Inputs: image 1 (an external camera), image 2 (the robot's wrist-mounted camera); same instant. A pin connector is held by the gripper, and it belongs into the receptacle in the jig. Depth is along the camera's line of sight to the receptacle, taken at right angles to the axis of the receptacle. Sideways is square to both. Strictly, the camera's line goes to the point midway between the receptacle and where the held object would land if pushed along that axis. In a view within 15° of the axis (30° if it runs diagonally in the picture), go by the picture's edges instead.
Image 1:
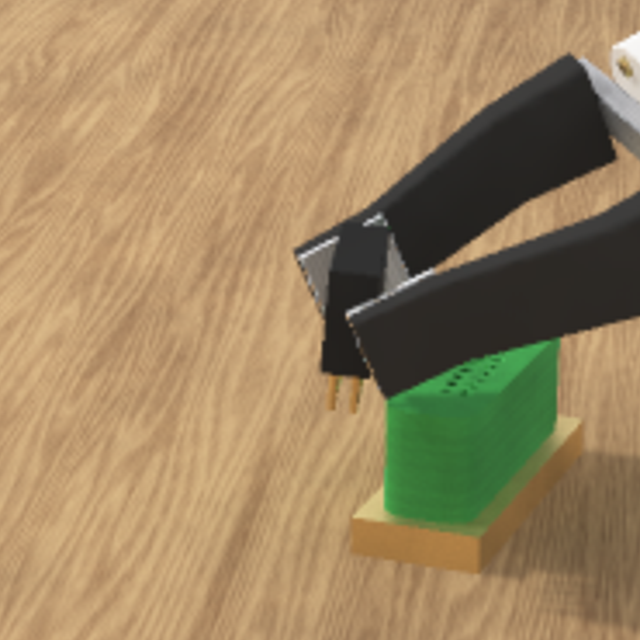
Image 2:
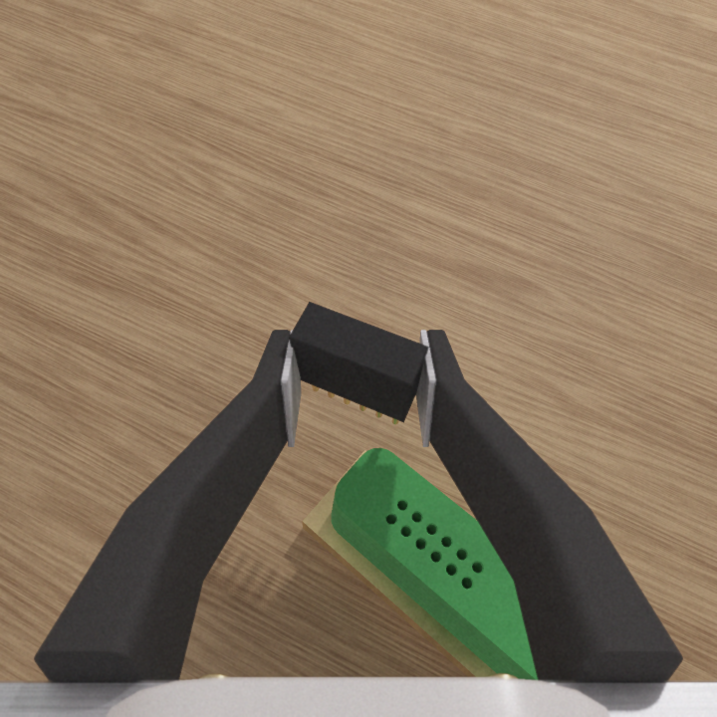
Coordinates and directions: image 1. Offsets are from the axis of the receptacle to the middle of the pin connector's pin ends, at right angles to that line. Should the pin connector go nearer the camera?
No
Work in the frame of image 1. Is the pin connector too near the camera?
Yes
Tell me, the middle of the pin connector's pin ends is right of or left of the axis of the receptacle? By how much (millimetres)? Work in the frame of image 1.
Left, 29.4 mm
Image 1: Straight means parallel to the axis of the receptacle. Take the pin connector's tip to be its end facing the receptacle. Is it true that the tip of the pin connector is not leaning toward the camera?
Yes
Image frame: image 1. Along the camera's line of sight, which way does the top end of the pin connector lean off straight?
Toward the camera
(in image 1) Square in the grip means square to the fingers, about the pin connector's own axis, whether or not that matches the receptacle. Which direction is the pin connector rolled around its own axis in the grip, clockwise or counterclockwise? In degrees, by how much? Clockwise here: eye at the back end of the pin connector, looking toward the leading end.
Clockwise, 24°
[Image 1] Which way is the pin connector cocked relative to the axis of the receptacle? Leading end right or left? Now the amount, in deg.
Left, 5°
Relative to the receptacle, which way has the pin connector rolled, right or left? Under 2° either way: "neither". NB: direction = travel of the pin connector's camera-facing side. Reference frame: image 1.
Right
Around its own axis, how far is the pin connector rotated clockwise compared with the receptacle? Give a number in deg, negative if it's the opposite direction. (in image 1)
-16
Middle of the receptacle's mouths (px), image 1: (472, 374)
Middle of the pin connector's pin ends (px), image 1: (346, 388)
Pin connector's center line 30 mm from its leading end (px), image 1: (359, 264)
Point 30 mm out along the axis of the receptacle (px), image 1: (476, 253)
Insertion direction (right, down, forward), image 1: [-0.04, 0.90, 0.43]
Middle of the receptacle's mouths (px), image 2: (433, 542)
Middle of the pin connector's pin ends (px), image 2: (358, 397)
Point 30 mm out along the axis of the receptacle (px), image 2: (461, 515)
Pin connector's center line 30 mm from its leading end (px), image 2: (358, 349)
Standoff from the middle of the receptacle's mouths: 7.6 mm
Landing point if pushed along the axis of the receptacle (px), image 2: (356, 408)
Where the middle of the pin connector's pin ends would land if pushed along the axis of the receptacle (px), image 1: (346, 419)
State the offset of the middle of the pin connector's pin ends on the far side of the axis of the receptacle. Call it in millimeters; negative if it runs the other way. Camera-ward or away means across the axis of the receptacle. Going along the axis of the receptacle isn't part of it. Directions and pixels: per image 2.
26.7
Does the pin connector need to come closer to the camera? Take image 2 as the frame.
Yes.
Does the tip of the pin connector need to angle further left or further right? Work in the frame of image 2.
Further left
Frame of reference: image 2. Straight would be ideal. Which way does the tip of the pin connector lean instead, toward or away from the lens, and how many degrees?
Away from the lens, 5°
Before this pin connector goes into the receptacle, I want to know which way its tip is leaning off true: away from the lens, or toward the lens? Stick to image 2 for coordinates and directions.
Away from the lens
